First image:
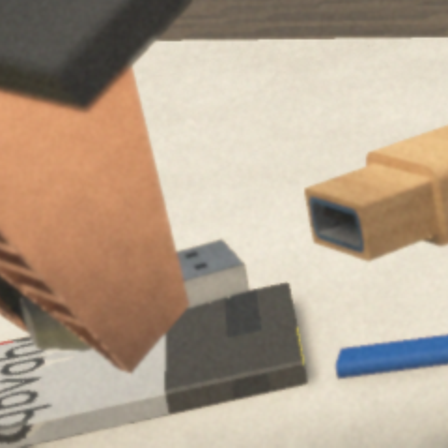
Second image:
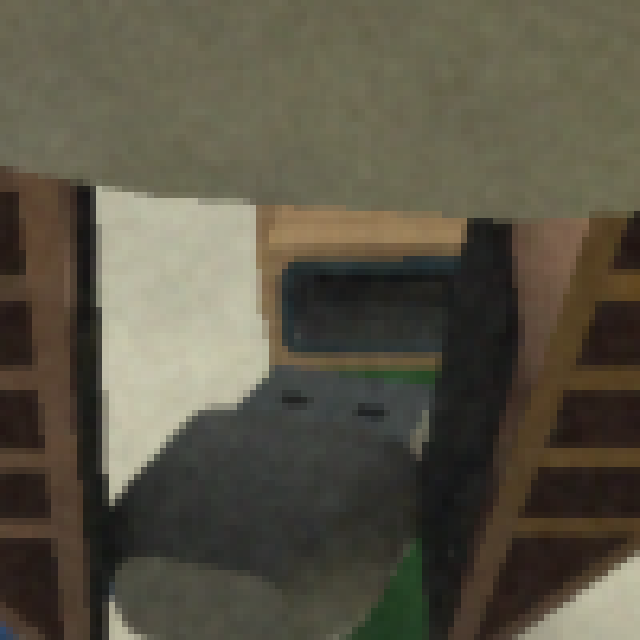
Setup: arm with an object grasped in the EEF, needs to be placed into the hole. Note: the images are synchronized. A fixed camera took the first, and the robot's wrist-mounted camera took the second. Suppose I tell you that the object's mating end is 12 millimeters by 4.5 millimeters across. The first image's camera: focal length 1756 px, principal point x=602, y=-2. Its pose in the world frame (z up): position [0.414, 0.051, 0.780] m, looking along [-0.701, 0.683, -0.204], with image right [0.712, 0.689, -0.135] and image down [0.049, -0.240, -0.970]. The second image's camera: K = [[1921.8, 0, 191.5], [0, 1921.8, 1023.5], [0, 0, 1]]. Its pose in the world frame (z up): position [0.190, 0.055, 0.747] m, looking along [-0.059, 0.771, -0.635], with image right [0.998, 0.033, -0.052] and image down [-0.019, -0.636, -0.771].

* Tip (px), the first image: x=236, y=264
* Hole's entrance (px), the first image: x=336, y=224
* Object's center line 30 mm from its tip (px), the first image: x=30, y=322
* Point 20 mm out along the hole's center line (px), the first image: x=221, y=266
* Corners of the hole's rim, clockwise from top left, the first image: x=312, y=201, x=355, y=214, x=361, y=247, x=317, y=233
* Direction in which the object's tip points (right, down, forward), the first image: [0.88, -0.21, 0.42]
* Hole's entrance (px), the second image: x=378, y=307
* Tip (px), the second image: x=356, y=406
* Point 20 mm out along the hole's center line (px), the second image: x=362, y=413
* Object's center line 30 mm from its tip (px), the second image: x=201, y=607
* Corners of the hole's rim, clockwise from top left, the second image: x=292, y=272, x=466, y=270, x=463, y=342, x=293, y=343
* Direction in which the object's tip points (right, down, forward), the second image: [0.35, -0.61, 0.71]
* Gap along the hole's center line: 17.3 mm
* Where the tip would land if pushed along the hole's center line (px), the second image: x=370, y=315
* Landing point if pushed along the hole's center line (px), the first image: x=335, y=227
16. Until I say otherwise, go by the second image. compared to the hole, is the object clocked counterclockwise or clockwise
clockwise
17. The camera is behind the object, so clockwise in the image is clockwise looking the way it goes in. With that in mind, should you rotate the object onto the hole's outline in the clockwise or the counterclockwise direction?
Rotate it in the counterclockwise direction.
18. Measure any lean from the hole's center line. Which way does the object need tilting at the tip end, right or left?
Left
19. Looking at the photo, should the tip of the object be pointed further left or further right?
It should be pointed further left.
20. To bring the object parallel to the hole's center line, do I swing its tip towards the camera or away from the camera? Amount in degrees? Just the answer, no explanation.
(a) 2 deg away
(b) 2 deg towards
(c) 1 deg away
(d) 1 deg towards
a
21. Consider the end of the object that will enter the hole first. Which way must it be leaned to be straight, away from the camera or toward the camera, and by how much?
Away from the camera, 2°
